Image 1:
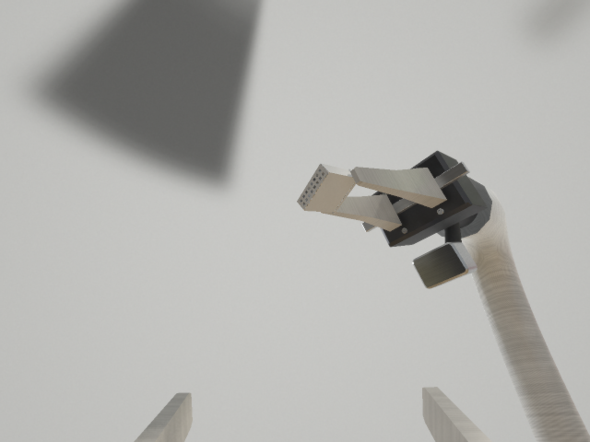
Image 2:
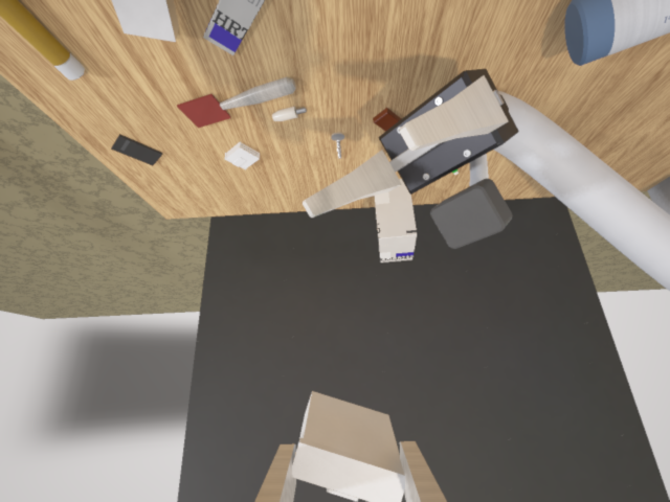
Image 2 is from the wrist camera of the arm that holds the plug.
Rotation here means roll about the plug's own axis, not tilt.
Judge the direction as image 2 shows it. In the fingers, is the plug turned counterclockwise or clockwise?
clockwise
